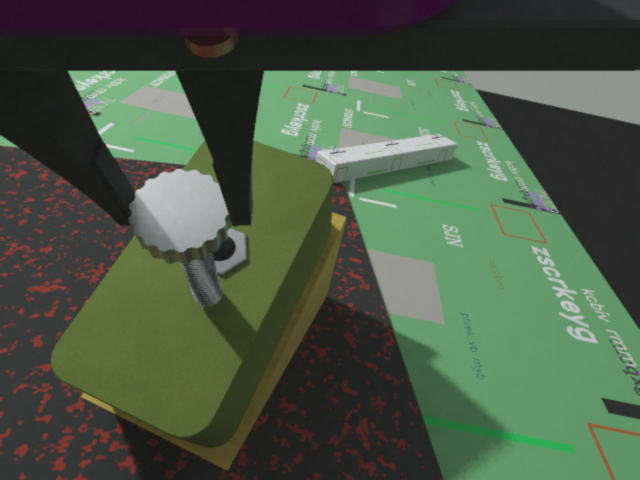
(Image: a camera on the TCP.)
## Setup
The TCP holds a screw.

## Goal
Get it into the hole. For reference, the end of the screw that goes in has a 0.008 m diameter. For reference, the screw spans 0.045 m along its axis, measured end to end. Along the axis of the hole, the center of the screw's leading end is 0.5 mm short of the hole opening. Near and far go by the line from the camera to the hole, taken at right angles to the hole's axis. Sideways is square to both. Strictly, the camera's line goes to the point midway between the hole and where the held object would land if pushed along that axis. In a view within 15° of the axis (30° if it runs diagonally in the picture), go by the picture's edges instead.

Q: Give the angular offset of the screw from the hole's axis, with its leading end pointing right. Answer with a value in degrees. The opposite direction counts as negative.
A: -5
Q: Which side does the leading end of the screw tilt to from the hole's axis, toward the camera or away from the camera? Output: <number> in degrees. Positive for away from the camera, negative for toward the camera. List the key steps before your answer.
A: If it were straight, the screw would be seen about 26° from end-on
It's seen about 23° from end-on
Its back end leans 26 - 23 = 3° toward the camera, so its leading end points away from the camera
Answer: 3
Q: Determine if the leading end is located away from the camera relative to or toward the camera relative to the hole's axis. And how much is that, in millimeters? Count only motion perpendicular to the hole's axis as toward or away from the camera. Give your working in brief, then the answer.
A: Leading end at [208, 294], hole at [221, 248]
Gap along the axis ≈ 0.5 mm
Pushed straight in, it lands at [208, 294]
Its miss has a component of 36.6 px toward the camera
Scale that way ≈ 3.0 px/mm
Offset = 36.6 / 3.0 = 12.2 mm
Answer: 12.2 mm toward
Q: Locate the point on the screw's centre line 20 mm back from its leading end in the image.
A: [198, 263]
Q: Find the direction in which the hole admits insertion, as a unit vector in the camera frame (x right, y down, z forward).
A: [0.00, 0.49, 0.87]
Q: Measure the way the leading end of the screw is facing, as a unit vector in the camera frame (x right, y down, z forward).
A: [-0.10, 0.48, 0.87]
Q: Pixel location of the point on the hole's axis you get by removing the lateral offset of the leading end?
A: [220, 247]
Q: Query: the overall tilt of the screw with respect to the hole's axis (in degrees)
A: 6
